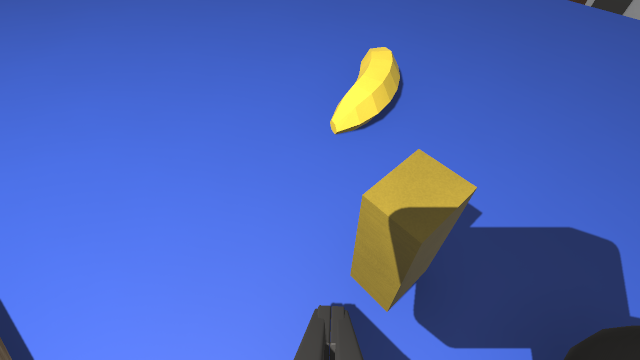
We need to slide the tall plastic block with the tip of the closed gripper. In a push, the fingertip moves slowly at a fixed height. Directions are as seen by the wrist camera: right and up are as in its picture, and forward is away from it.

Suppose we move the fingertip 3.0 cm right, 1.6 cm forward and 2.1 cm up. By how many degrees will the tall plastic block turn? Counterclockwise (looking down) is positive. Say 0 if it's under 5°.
0

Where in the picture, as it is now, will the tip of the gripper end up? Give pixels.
(385, 271)
